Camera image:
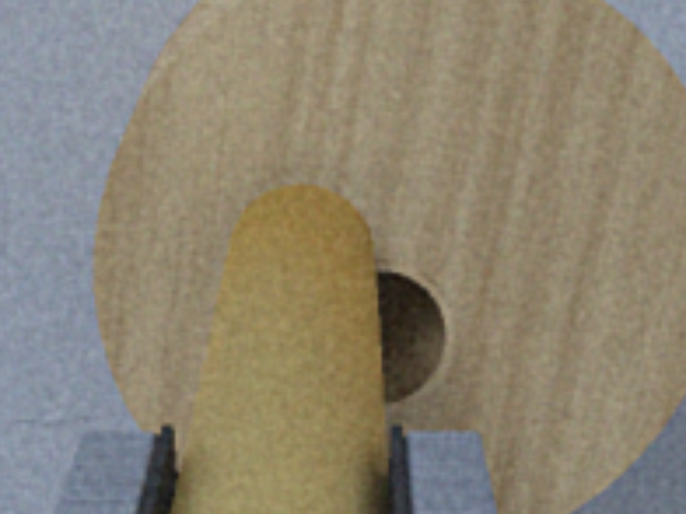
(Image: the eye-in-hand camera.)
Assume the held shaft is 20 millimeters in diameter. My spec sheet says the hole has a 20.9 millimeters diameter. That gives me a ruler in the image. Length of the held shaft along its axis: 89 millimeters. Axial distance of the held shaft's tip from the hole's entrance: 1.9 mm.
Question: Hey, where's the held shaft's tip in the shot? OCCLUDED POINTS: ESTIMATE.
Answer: (302, 250)

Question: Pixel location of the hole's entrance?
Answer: (374, 339)

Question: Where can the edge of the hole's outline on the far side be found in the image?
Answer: (388, 404)

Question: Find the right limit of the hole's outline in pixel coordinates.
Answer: (445, 323)

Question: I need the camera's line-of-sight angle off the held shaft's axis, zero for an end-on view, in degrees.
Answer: 21

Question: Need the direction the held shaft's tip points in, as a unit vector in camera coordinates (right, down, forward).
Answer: [0.00, -0.53, 0.85]

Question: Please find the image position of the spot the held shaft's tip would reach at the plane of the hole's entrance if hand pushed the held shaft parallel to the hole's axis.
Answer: (301, 246)

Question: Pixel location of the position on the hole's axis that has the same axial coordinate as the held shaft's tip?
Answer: (376, 344)

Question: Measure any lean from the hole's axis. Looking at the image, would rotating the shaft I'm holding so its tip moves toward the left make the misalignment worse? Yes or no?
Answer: No

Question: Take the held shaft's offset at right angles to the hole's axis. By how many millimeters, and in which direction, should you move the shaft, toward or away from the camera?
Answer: 15.9 mm away from the camera

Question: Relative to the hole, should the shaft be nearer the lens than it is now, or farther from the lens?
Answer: Farther

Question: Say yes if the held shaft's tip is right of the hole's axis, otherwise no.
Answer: no

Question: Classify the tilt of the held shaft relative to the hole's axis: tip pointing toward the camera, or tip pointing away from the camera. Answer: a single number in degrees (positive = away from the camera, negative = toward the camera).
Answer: -3

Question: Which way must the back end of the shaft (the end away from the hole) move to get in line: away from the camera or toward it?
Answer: Toward it
